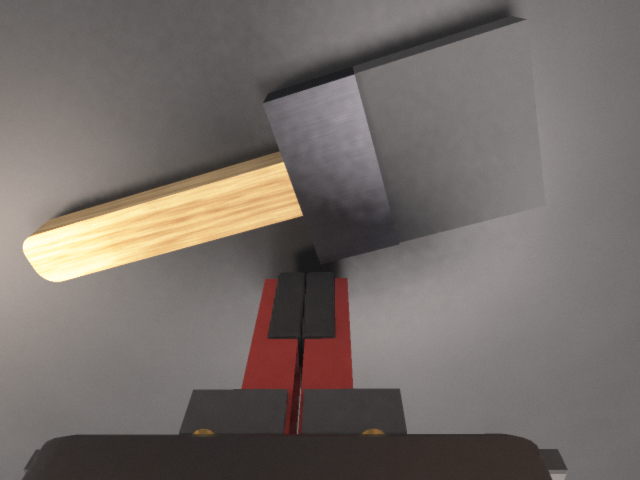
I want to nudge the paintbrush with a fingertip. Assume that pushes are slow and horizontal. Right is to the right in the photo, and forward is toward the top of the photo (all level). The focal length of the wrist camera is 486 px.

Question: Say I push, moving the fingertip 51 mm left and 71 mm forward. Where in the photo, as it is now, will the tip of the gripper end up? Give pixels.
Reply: [122, 87]

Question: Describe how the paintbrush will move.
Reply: It slides, and turns clockwise by about 35° (seen from above).
